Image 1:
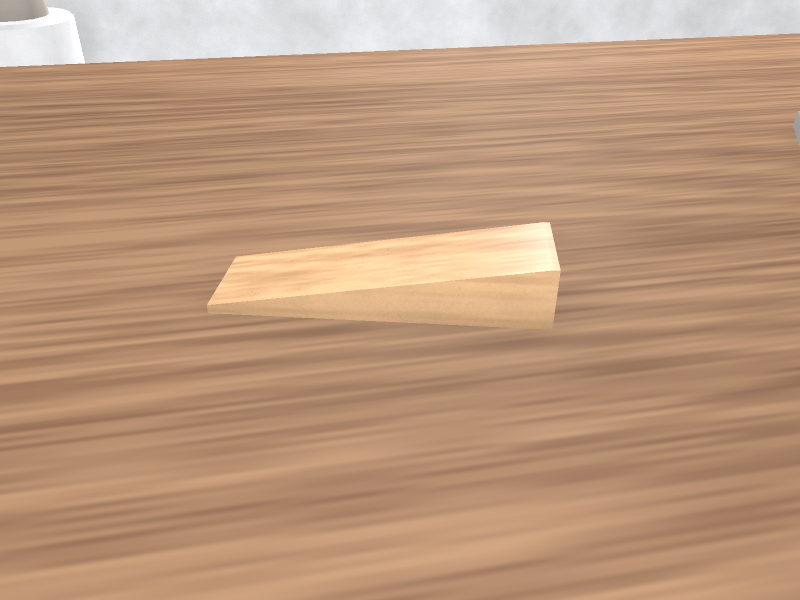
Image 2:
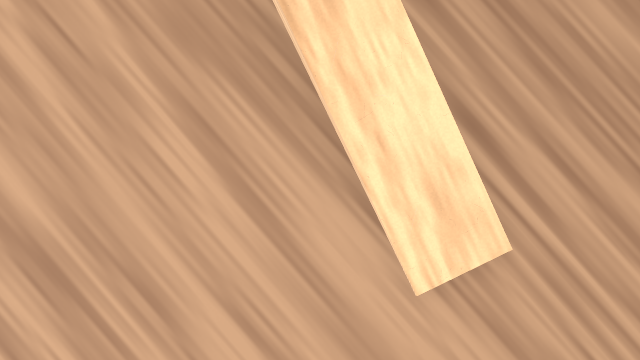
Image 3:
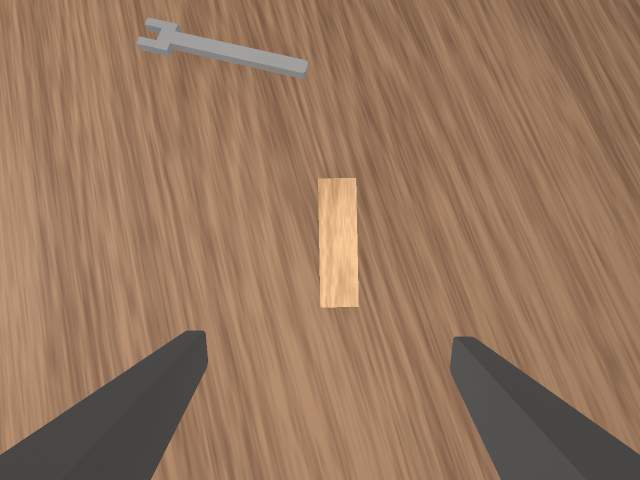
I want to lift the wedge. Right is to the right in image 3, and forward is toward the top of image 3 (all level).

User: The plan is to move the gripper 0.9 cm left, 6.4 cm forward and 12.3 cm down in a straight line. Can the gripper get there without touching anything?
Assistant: Yes.
